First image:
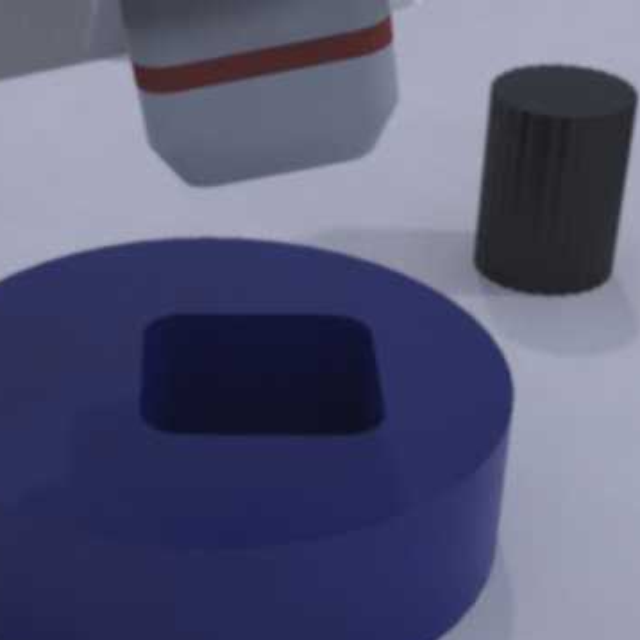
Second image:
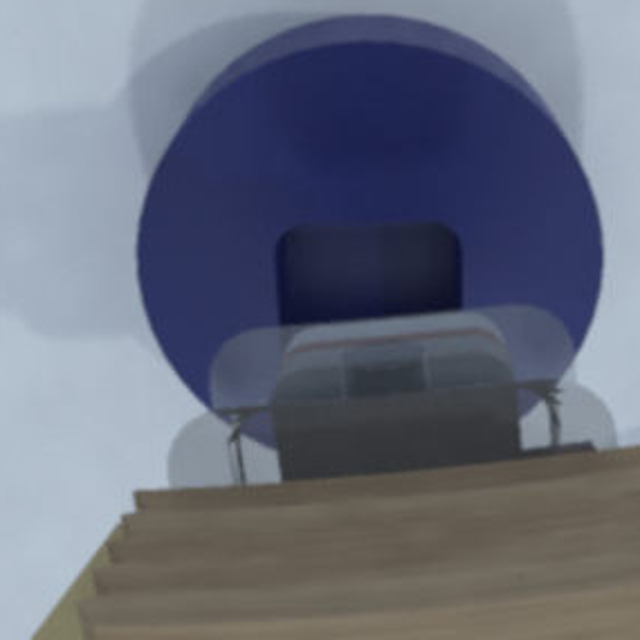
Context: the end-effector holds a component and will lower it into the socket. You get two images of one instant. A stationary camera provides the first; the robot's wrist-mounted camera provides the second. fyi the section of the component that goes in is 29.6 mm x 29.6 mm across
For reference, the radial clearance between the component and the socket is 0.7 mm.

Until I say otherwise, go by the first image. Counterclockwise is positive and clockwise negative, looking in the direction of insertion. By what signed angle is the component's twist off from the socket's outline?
+4°
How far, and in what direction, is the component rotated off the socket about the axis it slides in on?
4 degrees counterclockwise
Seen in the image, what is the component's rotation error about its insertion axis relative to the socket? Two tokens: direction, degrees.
anticlockwise 4
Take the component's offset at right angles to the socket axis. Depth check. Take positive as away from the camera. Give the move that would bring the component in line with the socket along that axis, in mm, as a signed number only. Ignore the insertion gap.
-4
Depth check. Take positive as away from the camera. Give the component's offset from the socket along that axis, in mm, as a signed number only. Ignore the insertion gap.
+4
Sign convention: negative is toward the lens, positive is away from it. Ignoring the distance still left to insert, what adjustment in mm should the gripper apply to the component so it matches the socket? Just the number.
-4
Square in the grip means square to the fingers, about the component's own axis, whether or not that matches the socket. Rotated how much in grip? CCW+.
+7°
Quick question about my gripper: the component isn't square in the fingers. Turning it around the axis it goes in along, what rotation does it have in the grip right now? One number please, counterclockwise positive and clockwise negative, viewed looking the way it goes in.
7°
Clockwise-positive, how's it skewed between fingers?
-7°
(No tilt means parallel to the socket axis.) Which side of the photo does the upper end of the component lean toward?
The left.
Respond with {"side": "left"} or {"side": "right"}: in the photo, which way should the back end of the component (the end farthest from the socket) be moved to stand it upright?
{"side": "right"}
